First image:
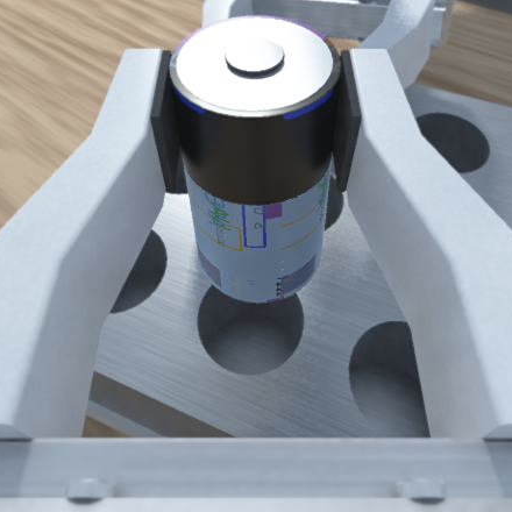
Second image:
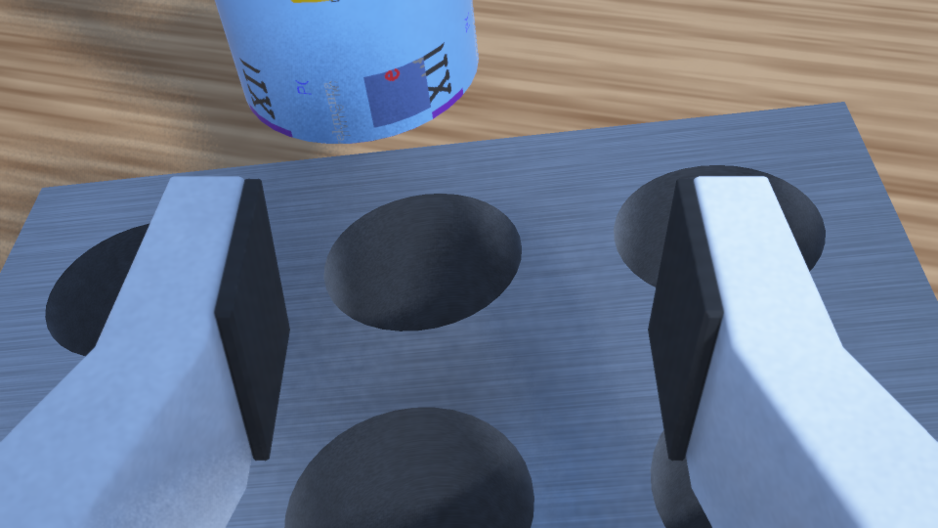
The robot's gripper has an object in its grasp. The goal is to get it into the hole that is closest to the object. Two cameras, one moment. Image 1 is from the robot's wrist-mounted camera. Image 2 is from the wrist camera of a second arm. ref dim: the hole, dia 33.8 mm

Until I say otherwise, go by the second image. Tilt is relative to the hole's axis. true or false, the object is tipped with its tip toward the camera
false
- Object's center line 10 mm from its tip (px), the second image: [348, 7]
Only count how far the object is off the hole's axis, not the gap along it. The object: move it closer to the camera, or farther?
Farther
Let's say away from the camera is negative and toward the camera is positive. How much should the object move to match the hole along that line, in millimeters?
-3 mm
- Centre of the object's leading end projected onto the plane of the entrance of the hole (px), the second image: [410, 272]
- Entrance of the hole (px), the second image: [422, 257]
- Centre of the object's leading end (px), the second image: [361, 69]
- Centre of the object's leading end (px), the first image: [259, 244]
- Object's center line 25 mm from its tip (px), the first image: [258, 183]
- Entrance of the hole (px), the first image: [250, 317]
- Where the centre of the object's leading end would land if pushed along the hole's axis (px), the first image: [260, 309]
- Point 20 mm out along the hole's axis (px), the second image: [401, 163]
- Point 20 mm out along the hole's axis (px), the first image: [249, 287]
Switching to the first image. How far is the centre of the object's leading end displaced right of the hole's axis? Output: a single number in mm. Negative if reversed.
3
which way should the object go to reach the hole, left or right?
left
